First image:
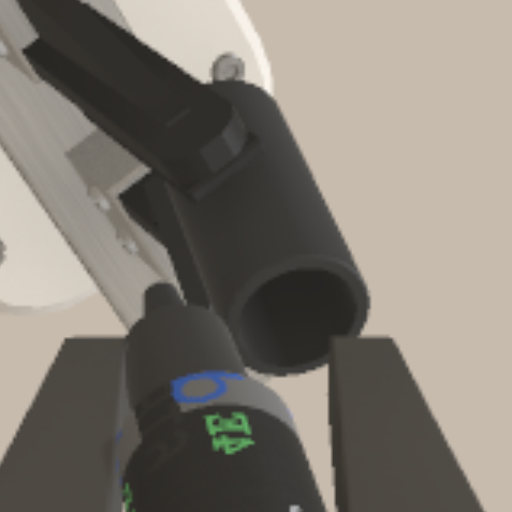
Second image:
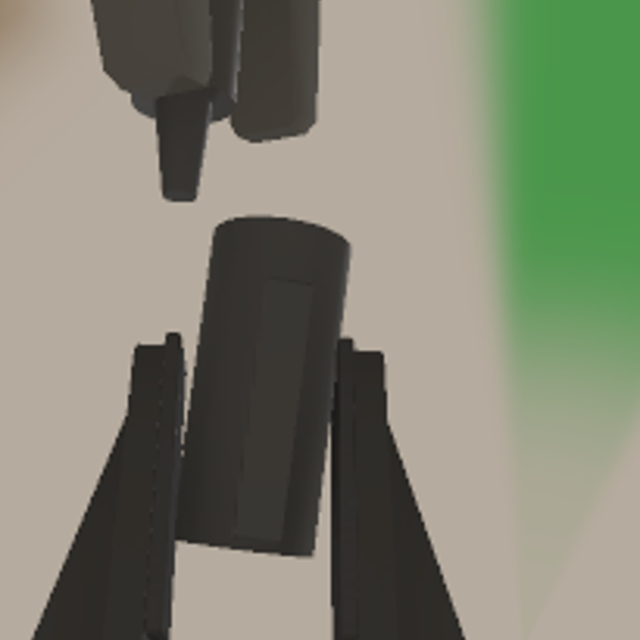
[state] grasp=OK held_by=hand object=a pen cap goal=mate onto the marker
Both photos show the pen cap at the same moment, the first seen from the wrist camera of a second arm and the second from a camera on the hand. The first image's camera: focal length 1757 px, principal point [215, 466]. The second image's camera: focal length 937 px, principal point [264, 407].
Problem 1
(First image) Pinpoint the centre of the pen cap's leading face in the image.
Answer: [297, 318]

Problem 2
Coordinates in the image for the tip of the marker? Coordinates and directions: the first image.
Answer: [160, 297]

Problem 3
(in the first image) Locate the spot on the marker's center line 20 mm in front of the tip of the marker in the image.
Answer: [132, 200]

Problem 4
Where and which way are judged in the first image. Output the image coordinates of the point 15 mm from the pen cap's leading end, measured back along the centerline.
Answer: [261, 235]

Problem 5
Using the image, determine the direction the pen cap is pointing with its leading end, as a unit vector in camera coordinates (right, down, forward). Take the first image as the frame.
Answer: [0.23, 0.66, -0.71]

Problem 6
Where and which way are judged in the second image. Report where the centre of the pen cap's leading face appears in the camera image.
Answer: [282, 239]

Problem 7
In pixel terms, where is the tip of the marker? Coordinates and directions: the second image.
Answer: [179, 196]

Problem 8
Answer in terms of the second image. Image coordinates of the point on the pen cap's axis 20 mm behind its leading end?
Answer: [259, 413]

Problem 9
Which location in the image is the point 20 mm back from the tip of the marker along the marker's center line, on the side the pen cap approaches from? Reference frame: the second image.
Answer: [171, 390]

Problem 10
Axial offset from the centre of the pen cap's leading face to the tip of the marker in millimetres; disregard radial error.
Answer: 0.9 mm

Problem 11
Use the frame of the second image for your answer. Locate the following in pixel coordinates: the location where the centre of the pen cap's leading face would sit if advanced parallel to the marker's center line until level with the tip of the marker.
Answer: [283, 231]

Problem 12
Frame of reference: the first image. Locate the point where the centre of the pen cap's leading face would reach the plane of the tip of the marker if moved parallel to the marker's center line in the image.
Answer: [299, 323]

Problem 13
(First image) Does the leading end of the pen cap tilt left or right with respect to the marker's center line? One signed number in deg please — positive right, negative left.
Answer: 1

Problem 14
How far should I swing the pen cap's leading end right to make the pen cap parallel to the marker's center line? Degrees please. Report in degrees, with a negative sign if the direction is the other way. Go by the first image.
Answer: -1

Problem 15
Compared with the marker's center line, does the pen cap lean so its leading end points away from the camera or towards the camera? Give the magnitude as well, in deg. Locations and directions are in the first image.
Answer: 6° away

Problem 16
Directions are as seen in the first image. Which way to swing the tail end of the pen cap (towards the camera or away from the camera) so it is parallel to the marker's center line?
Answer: away

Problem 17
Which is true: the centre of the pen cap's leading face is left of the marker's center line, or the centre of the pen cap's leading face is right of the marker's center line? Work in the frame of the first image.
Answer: right

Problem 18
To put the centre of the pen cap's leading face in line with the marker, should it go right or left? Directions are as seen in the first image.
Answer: left

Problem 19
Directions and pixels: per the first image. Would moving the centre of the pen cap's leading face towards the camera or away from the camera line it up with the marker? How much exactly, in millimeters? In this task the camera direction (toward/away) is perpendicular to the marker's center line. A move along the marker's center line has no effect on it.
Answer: 8.7 mm towards

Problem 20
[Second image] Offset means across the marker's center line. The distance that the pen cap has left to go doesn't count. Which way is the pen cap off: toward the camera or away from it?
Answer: Away from the camera, 10.2 mm.

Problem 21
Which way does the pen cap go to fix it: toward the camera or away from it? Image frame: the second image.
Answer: Toward the camera, 10.2 mm.

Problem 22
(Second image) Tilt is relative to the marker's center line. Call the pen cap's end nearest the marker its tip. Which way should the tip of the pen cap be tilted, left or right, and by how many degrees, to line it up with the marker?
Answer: Left, 6 degrees

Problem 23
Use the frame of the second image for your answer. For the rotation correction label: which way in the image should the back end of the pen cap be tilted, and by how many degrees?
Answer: Right, 6°
